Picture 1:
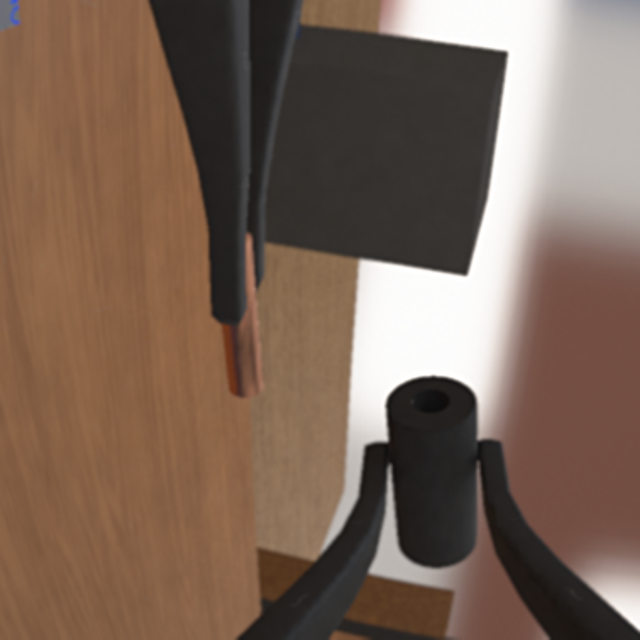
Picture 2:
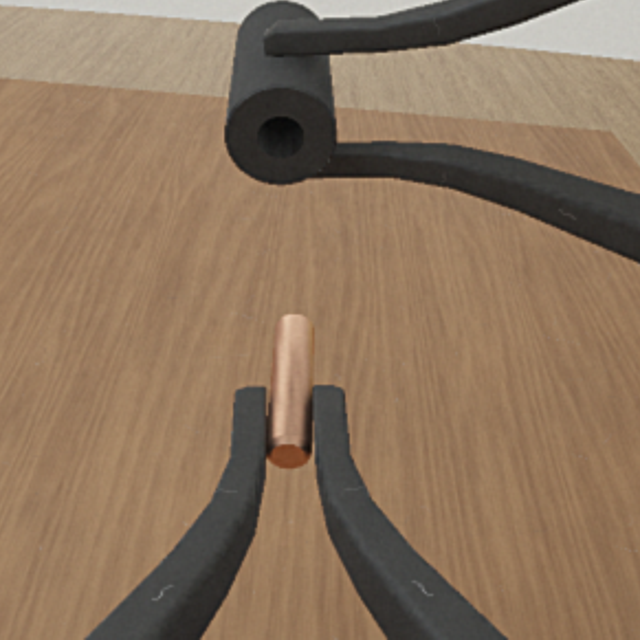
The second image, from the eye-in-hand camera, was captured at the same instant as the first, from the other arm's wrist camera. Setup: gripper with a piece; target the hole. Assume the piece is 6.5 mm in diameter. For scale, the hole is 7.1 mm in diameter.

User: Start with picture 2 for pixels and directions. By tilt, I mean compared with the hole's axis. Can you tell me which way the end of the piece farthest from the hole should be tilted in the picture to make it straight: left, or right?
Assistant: Right
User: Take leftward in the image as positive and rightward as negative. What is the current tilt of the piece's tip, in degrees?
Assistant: -2°
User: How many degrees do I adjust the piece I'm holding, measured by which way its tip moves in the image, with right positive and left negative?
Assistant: -2°
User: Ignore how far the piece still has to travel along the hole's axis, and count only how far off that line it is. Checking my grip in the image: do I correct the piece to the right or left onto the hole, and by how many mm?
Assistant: Left, 2.2 mm
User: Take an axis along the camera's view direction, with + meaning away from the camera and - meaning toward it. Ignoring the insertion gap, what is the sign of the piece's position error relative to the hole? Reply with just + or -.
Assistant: +
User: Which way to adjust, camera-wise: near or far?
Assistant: Near.
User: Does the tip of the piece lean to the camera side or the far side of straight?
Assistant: It leans to the far side, by 4°.
